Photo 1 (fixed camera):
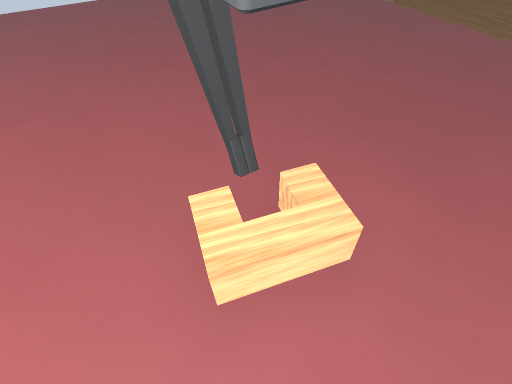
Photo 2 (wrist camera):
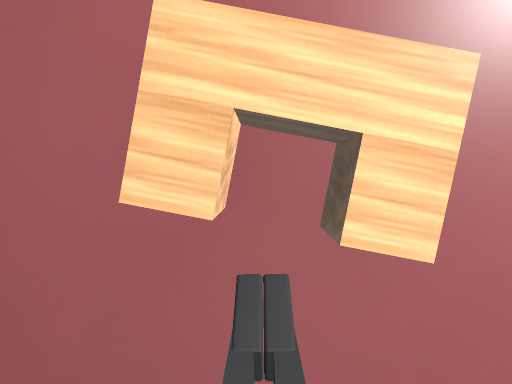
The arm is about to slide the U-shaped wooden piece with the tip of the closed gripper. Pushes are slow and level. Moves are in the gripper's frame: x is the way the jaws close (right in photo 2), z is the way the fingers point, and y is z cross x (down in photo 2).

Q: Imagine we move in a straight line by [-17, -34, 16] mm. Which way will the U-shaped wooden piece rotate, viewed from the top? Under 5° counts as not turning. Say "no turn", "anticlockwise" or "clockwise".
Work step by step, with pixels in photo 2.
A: The push goes from [262, 288] to [204, 160].
In photo 2, it goes mostly up.
The center of mass is at [293, 124].
The push's line passes left of the center of mass.
Pushing up, left of the center of mass, turns it clockwise.
Answer: clockwise
